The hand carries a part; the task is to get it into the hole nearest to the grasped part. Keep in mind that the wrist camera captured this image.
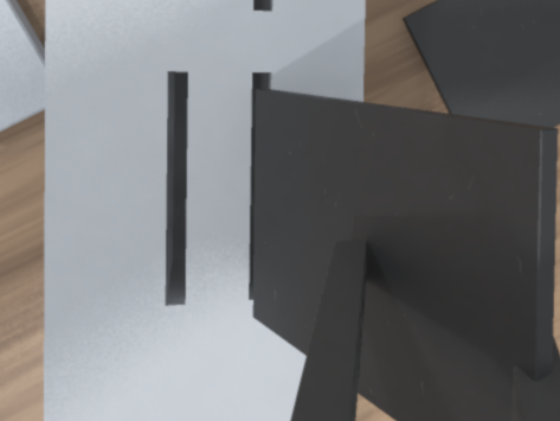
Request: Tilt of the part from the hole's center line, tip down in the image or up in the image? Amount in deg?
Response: 0 degrees
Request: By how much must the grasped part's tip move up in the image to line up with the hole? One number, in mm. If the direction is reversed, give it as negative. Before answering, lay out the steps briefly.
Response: Tip at (260, 202), hole at (260, 186)
Gap along the axis ≈ 2.6 mm
Pushed straight in, it lands at (260, 200)
Its miss has a component of 13.7 px down in the image
Scale that way ≈ 4.18 px/mm
Offset = 13.7 / 4.18 = 3.3 mm
So: +3.3
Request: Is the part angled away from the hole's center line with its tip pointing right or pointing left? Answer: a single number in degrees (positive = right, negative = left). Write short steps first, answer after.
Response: Tip at (260, 202)
50 mm back along its center line: (381, 253)
If it were straight, that would be at (280, 269)
The difference has a component of 104.3 px right
At about 5.71 px/mm, that's 104.3 / 5.71 = 18.3 mm
Its rear end leans asin(18.3 / 50) = 21° that way, so its tip points left
So: -21
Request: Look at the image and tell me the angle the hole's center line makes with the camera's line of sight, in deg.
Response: 12 degrees
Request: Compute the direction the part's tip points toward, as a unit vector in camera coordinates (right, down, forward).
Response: [-0.59, -0.03, 0.80]
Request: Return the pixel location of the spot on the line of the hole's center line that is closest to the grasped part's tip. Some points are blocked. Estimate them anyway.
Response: (260, 188)
